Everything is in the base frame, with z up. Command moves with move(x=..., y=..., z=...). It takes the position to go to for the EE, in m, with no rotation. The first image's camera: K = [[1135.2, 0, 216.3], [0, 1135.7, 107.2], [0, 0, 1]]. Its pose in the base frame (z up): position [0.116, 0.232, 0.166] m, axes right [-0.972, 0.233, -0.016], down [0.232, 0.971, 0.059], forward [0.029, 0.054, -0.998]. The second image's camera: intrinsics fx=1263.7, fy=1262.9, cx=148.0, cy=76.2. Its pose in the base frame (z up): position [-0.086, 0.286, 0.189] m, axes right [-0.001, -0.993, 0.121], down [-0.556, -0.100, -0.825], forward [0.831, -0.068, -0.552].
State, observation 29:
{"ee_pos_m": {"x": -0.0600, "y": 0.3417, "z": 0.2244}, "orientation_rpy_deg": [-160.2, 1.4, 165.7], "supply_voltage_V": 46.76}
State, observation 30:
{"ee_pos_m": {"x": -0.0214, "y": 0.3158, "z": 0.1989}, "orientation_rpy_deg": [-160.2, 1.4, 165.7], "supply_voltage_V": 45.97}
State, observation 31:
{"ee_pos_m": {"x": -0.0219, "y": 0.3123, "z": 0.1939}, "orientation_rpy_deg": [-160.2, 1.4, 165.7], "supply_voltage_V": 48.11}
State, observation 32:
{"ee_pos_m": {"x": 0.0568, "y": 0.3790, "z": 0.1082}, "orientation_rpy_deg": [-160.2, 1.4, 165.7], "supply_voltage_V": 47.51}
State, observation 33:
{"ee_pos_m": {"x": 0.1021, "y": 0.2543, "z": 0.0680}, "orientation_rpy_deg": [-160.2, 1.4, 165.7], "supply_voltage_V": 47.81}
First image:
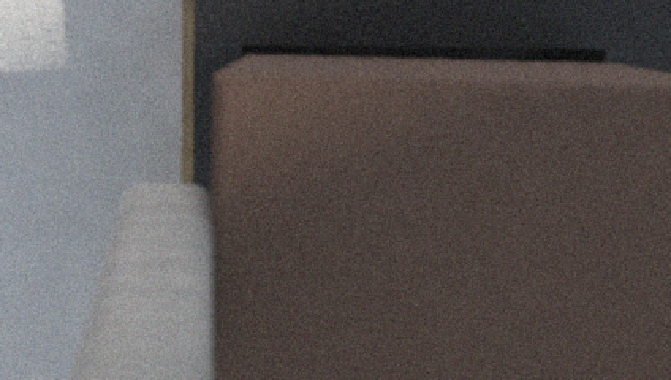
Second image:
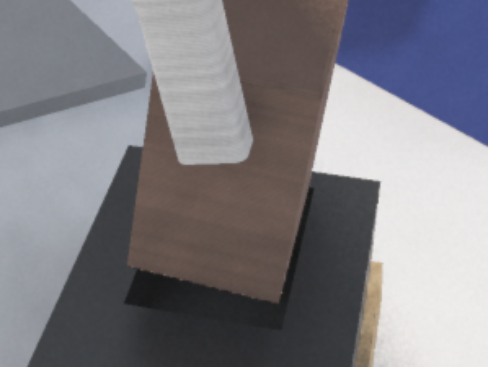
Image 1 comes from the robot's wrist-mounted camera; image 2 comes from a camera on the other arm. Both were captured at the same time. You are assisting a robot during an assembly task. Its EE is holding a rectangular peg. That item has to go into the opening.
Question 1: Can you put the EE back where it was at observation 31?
move(x=-0.0219, y=0.3123, z=0.1939)
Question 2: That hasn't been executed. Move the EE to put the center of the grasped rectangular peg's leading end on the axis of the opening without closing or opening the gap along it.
move(x=0.1021, y=0.2541, z=0.0680)
